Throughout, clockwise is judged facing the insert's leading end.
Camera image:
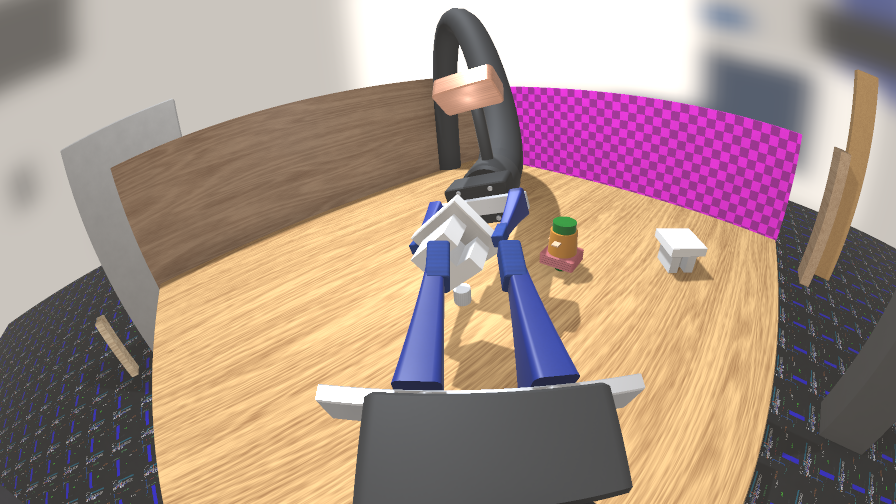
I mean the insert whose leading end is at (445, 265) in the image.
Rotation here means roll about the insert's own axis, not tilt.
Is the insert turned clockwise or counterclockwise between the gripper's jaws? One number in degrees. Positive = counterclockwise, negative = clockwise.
+28
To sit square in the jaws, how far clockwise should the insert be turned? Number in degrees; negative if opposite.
+28
